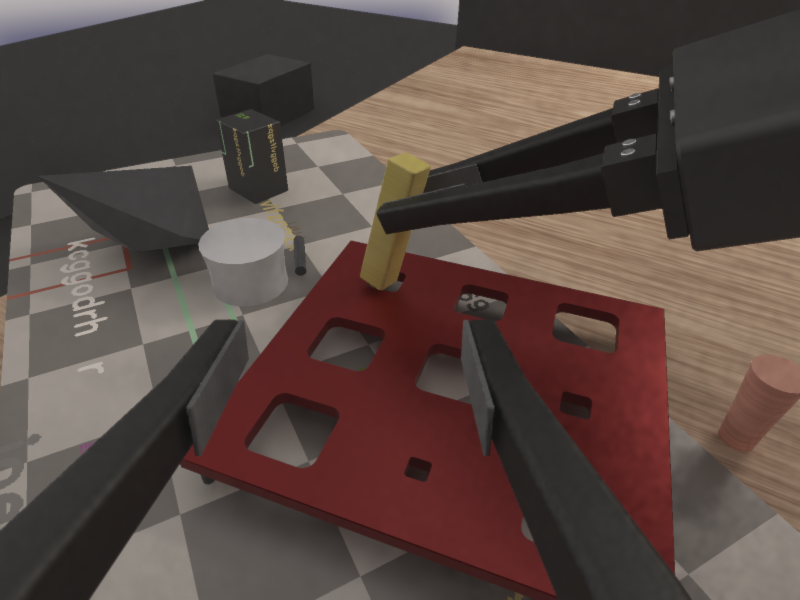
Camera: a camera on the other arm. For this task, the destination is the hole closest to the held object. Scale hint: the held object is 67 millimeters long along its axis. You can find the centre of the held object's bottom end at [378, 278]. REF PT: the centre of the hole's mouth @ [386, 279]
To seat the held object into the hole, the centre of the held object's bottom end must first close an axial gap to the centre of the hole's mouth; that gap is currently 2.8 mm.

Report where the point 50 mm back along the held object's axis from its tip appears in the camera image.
[400, 195]

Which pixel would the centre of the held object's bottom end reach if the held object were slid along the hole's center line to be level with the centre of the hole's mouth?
[378, 282]

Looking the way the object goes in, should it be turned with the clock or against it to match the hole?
Against it

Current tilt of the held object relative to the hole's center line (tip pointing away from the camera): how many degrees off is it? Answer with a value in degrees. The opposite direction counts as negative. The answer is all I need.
0

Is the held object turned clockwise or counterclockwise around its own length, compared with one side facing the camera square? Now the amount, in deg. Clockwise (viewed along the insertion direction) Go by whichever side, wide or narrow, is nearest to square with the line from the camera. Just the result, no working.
Clockwise, 29°

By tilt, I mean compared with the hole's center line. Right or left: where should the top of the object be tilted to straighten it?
left

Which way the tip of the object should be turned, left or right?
It should be turned to the right.

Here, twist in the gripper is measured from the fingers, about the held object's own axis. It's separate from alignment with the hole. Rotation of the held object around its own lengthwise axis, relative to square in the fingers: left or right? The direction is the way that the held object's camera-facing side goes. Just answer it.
Left

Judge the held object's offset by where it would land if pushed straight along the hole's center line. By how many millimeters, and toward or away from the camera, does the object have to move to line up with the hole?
2.8 mm away from the camera.

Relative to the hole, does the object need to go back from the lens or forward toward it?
Back from the lens, 2.8 mm.
